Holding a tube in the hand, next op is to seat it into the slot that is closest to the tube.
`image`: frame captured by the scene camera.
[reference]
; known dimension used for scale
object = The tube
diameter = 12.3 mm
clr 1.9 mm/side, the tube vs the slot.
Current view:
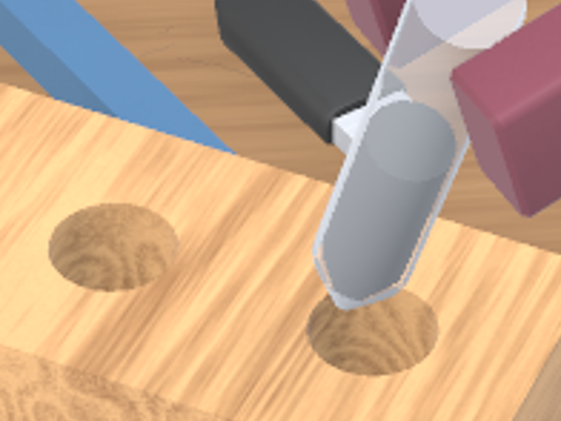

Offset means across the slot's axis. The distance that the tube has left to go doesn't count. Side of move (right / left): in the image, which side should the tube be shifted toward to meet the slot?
Right

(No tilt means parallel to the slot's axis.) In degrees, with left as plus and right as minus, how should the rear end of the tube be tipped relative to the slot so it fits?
+11°

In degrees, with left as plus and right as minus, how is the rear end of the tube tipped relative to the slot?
-11°

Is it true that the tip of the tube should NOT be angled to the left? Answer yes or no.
yes

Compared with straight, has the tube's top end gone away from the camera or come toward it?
Toward

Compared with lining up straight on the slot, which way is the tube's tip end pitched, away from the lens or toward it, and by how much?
Away from the lens, 18°

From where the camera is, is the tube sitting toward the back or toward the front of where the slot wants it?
back

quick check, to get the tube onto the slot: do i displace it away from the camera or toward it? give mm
toward the camera, 1.2 mm

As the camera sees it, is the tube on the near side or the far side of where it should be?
the far side
